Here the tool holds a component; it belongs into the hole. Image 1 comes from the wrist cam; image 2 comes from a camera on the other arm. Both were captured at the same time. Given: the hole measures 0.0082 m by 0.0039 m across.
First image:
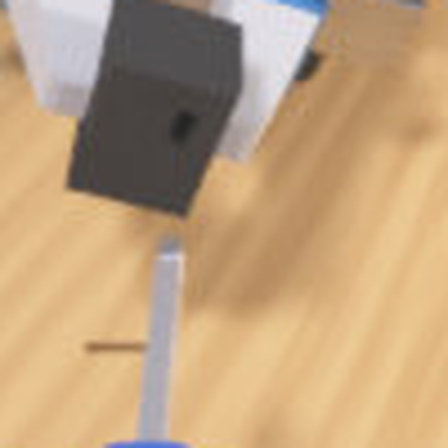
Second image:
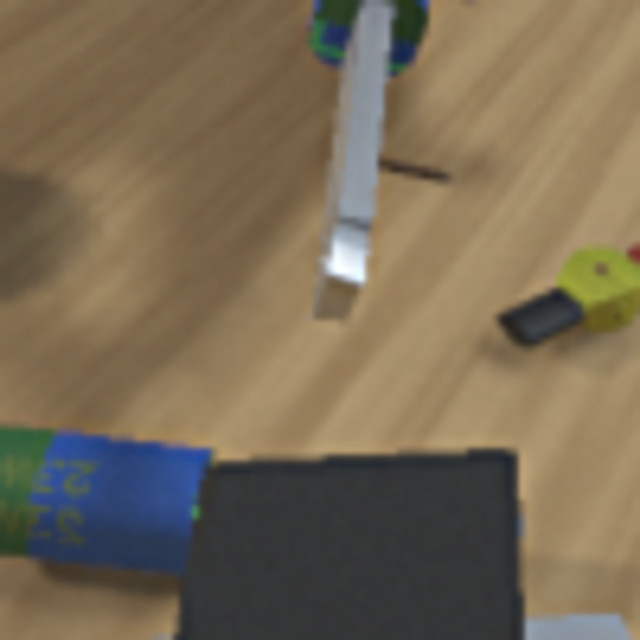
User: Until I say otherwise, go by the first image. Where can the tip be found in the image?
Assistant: (171, 253)
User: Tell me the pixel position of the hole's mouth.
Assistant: (182, 128)
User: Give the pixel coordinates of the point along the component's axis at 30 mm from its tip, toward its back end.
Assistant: (157, 401)
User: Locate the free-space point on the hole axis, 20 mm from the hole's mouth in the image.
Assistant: (176, 205)
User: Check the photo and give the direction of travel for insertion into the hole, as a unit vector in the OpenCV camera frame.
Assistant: [-0.03, -0.68, 0.74]
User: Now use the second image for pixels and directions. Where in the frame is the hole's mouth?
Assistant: (319, 526)
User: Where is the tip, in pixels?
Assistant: (337, 300)
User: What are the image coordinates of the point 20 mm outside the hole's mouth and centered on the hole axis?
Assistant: (335, 341)
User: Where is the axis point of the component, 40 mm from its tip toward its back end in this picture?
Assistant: (367, 39)
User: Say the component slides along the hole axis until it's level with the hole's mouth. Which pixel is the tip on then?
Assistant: (315, 547)
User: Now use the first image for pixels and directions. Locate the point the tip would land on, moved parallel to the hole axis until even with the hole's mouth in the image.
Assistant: (180, 141)
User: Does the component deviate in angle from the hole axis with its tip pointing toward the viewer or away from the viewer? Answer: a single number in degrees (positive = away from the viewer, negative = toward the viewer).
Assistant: 3
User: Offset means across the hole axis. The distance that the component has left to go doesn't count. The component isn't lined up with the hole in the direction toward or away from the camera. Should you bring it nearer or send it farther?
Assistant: Nearer
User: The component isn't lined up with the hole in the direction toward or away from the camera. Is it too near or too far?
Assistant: Too far
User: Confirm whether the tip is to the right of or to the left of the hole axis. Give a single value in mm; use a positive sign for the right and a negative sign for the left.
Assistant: -0.1
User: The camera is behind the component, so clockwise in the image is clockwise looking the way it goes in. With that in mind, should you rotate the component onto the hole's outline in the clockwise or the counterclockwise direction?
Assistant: Rotate it in the clockwise direction.
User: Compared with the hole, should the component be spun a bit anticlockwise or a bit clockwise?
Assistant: clockwise
